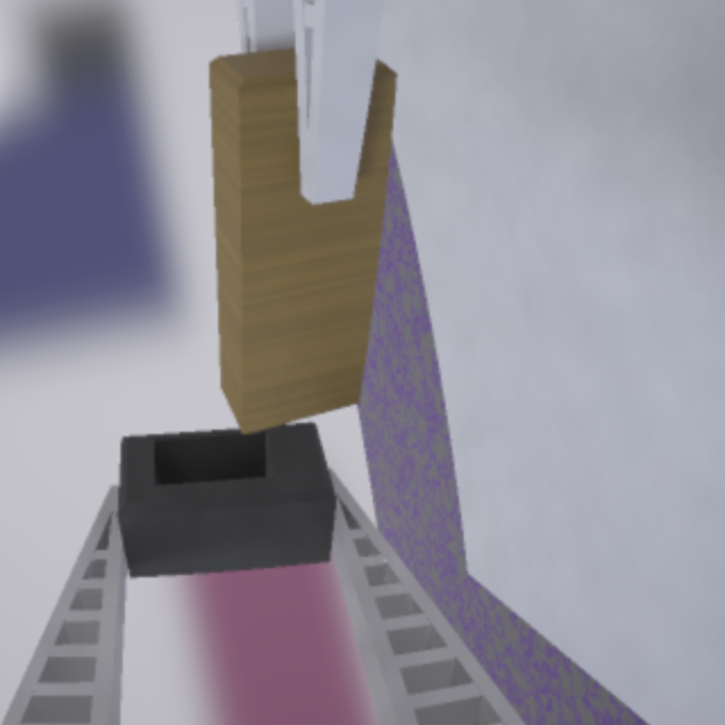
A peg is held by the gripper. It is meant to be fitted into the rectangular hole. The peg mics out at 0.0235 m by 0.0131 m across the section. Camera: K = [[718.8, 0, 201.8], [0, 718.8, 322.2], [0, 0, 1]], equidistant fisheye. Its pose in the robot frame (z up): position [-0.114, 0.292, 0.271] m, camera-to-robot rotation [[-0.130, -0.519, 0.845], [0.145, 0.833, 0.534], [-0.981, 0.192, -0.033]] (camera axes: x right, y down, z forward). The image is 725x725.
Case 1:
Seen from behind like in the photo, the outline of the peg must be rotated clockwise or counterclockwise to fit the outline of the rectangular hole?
clockwise
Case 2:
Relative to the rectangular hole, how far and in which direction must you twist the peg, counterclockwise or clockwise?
Twist it 13° clockwise.
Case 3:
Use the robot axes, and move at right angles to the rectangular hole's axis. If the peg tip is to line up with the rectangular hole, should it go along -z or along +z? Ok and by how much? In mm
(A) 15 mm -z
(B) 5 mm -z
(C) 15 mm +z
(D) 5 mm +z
C
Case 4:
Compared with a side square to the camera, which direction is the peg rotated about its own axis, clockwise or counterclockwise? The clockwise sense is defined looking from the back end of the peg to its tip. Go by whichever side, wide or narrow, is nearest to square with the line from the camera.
Counterclockwise
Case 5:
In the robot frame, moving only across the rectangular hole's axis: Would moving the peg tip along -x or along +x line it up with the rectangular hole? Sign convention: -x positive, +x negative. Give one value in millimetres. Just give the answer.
-5
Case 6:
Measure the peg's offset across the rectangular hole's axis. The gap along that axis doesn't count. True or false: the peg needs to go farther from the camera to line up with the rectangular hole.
True
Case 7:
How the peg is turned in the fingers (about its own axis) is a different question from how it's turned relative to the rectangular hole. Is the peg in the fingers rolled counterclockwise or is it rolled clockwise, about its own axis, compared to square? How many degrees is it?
0°
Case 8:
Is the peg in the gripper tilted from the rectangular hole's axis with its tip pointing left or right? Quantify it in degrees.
Left, 1°
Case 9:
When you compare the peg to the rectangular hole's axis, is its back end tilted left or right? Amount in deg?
Right, 1°
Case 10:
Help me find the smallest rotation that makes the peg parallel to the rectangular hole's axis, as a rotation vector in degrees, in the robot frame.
[0, -1, 7]
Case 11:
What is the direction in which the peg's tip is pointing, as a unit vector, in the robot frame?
[0.12, 0.99, 0.09]
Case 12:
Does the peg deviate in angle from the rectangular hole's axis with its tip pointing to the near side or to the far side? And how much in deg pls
Far side, 7°
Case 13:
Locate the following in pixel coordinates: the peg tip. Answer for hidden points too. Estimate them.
[289, 400]
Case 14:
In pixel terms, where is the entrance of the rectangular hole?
[212, 458]
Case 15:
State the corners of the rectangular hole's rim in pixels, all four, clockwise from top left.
[154, 440], [265, 431], [274, 476], [154, 485]
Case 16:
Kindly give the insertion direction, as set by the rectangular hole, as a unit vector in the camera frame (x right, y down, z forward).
[0.05, 0.85, 0.53]
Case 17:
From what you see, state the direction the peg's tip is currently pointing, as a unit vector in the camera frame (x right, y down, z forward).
[0.04, 0.78, 0.62]
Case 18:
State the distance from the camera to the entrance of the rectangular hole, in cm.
15.1 cm
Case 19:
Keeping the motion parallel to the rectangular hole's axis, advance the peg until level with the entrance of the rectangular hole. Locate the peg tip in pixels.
[287, 463]
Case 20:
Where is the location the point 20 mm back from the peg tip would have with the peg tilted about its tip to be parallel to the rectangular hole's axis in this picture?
[291, 310]
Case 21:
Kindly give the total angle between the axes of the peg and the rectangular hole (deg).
7°
